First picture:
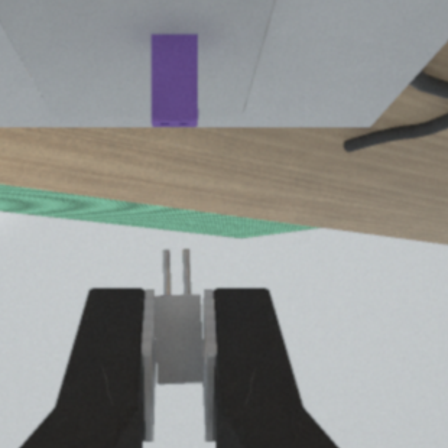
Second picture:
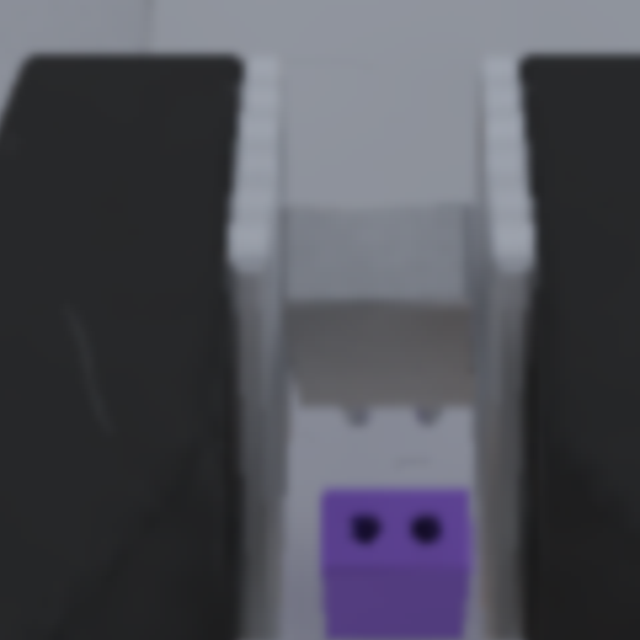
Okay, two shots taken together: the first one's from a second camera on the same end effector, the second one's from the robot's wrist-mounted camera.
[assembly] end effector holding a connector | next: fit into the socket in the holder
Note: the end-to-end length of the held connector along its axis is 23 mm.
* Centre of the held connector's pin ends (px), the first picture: (176, 249)
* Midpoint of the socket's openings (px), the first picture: (174, 124)
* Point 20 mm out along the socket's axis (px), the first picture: (174, 232)
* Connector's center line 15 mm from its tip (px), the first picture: (179, 335)
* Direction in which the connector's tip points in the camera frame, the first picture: [-0.04, -0.98, 0.20]
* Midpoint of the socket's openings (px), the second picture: (395, 528)
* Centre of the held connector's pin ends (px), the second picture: (392, 413)
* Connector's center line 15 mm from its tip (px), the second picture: (381, 316)
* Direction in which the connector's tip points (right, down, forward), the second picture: [0.04, 0.30, 0.95]
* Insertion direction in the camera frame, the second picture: [0.00, 0.33, 0.94]
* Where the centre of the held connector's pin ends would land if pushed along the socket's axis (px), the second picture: (391, 540)
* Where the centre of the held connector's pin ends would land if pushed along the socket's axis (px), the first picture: (176, 123)
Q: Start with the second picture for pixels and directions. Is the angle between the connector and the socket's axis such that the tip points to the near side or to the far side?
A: Far side
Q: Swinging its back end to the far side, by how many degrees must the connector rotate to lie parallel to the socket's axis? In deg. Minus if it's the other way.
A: 2
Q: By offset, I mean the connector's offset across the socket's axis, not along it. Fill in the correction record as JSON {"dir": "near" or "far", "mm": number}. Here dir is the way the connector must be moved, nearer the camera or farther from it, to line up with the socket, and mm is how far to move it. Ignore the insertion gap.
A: {"dir": "far", "mm": 0.7}
